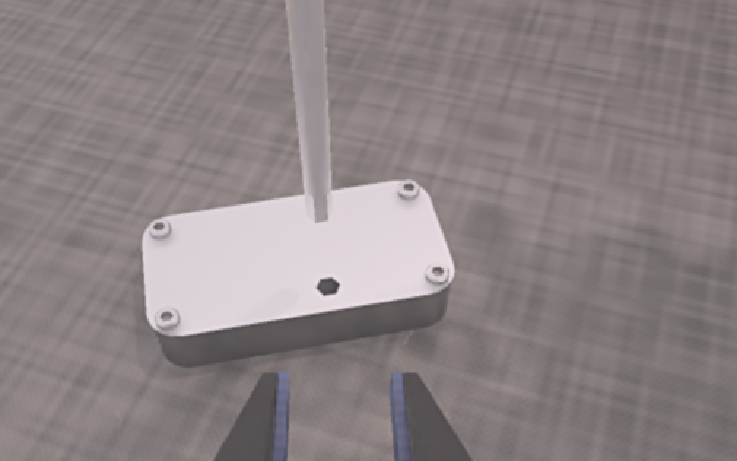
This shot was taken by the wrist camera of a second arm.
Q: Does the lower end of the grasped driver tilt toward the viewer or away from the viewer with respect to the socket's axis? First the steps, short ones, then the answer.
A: If it were straight, the grasped driver would be seen about 44° from end-on
It's seen about 38° from end-on
Its rear end leans 44 - 38 = 6° toward the viewer, so its lower end points away from the viewer
So: Away
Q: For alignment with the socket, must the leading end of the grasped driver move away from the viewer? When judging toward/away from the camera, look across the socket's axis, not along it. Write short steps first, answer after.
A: Lower end at (319, 213), socket at (328, 286)
Gap along the axis ≈ 24.1 mm
Pushed straight in, it lands at (322, 277)
Its miss has a component of 8.9 px away from the viewer
Scale that way ≈ 2.9 px/mm
Offset = 8.9 / 2.9 = 3.1 mm
So: No
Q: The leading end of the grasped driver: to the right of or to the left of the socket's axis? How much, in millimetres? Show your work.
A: Lower end at (319, 213), socket at (328, 286)
Gap along the axis ≈ 24.1 mm
Pushed straight in, it lands at (322, 277)
Its miss has a component of 4.7 px to the left
Scale that way ≈ 3.68 px/mm
Offset = 4.7 / 3.68 = 1.3 mm
So: 1.3 mm left
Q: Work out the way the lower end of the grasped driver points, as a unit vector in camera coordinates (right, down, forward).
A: [0.03, 0.40, 0.92]
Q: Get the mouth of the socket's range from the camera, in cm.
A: 18.5 cm
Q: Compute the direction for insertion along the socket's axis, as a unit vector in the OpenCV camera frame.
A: [0.03, 0.49, 0.87]
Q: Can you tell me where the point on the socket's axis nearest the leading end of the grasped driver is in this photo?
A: (325, 223)
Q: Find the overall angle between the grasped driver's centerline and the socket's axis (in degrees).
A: 6
